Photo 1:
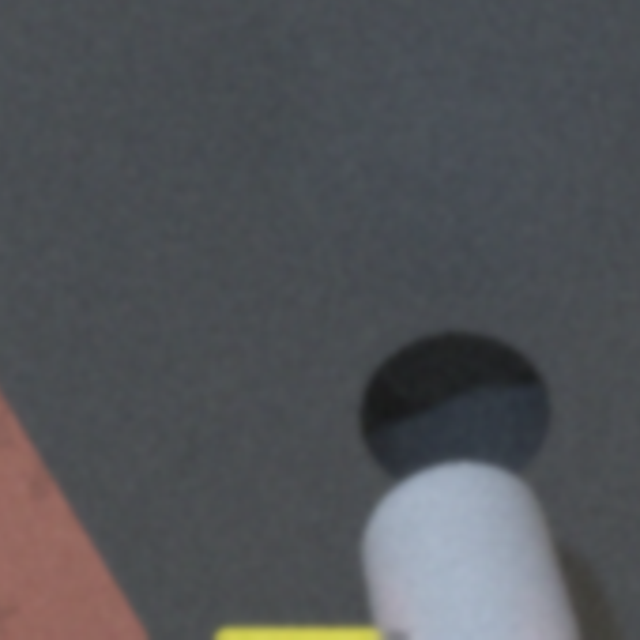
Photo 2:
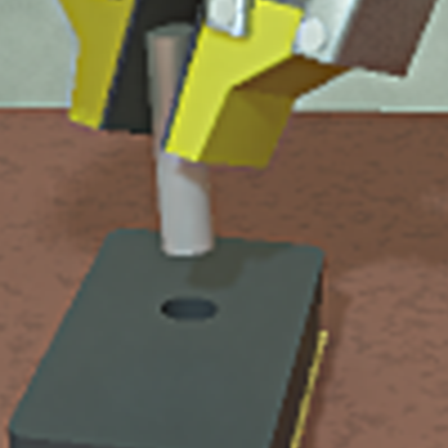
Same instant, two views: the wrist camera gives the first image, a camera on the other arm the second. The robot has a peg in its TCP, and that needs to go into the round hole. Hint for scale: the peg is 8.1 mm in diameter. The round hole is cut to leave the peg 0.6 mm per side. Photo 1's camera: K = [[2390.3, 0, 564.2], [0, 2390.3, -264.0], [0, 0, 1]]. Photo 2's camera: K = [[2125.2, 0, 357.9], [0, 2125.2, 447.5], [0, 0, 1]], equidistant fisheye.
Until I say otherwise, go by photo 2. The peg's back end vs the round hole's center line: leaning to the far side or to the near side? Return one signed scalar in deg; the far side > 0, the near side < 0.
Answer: +4
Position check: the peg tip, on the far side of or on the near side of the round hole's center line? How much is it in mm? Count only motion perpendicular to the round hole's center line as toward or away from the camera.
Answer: 1.2 mm to the near side
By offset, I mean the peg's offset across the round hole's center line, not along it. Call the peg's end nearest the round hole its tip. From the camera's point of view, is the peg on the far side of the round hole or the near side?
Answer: The near side
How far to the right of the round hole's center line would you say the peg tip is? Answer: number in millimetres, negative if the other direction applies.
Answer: -0.5
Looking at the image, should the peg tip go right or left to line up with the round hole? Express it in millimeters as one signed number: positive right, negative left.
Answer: +0.5
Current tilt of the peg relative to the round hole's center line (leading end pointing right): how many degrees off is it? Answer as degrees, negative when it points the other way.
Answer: +6
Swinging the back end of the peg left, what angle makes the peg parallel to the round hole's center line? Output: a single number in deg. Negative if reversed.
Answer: -6
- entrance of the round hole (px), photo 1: (455, 415)
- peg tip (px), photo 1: (454, 543)
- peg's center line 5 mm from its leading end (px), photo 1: (472, 617)
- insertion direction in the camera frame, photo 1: [-0.07, -0.31, 0.95]
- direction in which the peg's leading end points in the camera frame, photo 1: [-0.19, -0.31, 0.93]
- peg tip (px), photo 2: (188, 246)
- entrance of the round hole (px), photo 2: (189, 308)
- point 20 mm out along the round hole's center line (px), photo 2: (193, 194)
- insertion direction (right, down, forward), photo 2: [-0.06, 0.88, 0.48]
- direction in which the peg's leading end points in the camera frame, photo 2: [0.05, 0.91, 0.42]
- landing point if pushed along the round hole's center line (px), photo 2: (186, 312)
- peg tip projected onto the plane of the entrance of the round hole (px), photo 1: (449, 392)
